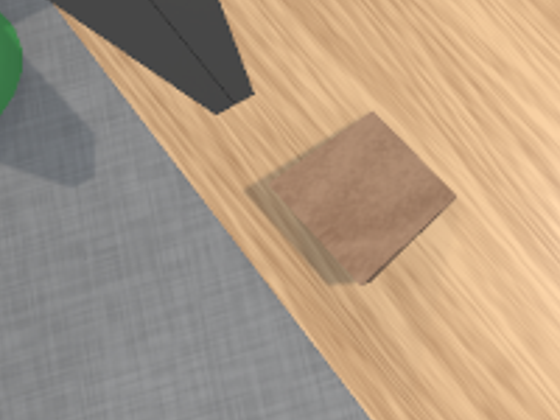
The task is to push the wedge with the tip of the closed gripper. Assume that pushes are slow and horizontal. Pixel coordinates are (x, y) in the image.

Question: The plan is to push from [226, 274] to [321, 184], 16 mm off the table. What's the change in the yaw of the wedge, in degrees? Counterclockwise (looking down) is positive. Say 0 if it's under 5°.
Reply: -33
